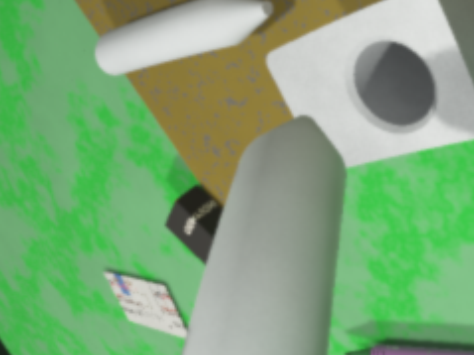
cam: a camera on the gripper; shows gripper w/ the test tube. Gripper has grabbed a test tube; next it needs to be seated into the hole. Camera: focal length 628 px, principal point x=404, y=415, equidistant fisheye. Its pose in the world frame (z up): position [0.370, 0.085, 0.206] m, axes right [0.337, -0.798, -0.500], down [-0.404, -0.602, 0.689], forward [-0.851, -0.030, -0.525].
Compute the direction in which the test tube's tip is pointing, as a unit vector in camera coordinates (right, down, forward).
[0.00, -0.84, 0.55]
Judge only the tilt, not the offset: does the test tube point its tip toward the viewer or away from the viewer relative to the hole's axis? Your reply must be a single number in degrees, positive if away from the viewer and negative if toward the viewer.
22
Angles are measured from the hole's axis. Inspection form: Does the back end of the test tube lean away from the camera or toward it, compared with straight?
The back end leans 22° toward the camera.
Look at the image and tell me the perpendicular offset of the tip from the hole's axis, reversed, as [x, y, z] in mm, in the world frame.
[1.6, -5.1, 0.0]
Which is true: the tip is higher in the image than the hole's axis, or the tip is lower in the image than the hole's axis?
higher
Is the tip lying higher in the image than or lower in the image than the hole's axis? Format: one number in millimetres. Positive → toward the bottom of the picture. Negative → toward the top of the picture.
-3.6
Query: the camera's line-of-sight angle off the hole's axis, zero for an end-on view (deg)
38
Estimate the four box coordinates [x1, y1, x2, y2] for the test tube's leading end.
[292, 115, 316, 135]
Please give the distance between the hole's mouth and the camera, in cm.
19.0 cm
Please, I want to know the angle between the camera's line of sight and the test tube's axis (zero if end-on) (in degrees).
31
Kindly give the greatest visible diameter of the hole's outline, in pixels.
92
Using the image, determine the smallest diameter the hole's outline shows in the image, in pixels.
73
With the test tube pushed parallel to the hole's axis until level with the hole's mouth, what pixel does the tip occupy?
x=373, y=81
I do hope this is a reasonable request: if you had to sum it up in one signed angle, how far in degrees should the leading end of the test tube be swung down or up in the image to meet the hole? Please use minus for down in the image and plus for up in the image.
-21°
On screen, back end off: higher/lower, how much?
Lower, 21°
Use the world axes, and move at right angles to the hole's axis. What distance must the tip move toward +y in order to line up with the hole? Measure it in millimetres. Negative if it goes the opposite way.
-5.1
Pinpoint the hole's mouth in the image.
x=389, y=86
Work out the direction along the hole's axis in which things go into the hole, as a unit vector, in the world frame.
[0.00, 0.00, -1.00]
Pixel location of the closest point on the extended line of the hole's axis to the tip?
x=320, y=130
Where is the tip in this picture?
x=304, y=125
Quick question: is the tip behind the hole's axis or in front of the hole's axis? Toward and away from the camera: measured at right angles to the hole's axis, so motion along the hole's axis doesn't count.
behind
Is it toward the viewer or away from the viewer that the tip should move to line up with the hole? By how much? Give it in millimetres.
3.9 mm toward
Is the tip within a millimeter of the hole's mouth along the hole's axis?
no
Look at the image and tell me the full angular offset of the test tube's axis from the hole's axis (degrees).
30
